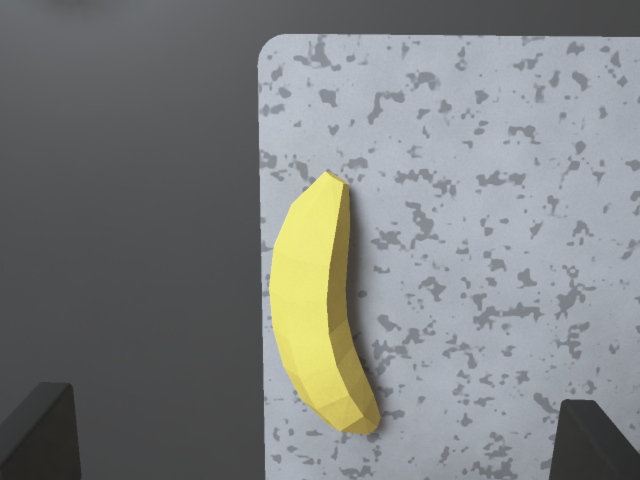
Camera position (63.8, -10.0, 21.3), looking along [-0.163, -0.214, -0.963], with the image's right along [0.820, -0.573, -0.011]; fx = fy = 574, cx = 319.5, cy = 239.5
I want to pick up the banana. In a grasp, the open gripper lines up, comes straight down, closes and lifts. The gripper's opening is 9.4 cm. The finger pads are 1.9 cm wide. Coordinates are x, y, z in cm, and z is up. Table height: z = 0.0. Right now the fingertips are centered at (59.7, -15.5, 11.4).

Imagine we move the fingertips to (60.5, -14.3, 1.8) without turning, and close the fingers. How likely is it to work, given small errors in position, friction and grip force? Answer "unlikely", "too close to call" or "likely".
too close to call

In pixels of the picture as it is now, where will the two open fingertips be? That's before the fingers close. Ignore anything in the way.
(187, 235) and (453, 244)

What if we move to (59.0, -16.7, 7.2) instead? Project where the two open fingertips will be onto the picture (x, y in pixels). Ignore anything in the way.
(154, 385) and (494, 396)

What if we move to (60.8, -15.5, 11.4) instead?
(123, 402) and (605, 418)

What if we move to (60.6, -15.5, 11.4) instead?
(112, 409) and (593, 425)
